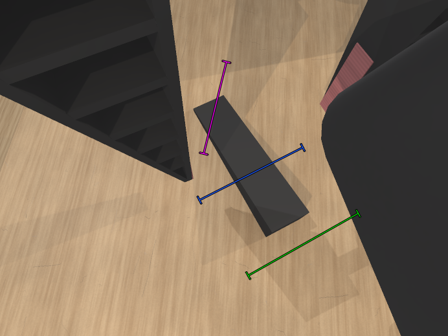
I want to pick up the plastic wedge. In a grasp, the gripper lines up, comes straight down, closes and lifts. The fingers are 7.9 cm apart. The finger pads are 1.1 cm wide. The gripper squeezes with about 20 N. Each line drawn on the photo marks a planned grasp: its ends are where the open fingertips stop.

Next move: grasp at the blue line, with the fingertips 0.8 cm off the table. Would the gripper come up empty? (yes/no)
no
